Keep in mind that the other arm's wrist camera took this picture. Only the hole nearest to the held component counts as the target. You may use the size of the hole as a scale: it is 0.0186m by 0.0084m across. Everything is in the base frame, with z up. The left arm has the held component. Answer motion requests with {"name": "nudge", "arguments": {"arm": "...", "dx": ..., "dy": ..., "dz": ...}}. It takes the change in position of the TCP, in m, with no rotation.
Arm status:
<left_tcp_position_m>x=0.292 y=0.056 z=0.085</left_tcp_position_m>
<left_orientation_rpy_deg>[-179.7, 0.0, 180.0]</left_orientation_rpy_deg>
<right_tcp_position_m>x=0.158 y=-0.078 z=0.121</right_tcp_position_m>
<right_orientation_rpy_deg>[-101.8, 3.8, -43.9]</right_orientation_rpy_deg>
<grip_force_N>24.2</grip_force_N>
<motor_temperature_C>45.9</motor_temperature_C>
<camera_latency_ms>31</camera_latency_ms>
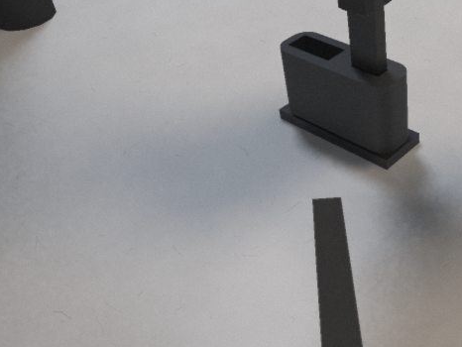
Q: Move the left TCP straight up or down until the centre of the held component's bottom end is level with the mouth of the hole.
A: {"name": "nudge", "arguments": {"arm": "left", "dx": 0.000, "dy": 0.000, "dz": 0.000}}
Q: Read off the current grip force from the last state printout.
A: 24.2 N
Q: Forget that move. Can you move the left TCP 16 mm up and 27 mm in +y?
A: {"name": "nudge", "arguments": {"arm": "left", "dx": 0.000, "dy": 0.027, "dz": 0.016}}
